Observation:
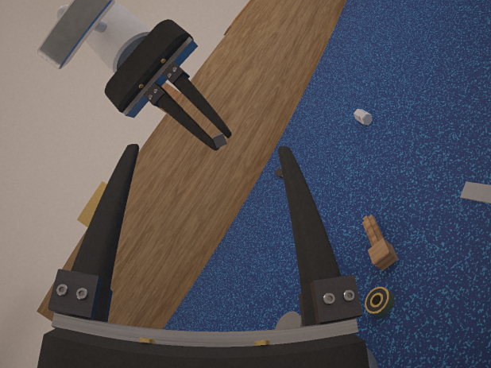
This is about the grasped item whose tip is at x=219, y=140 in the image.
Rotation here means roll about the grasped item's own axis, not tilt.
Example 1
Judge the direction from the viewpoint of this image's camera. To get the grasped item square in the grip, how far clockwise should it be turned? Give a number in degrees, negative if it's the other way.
-23
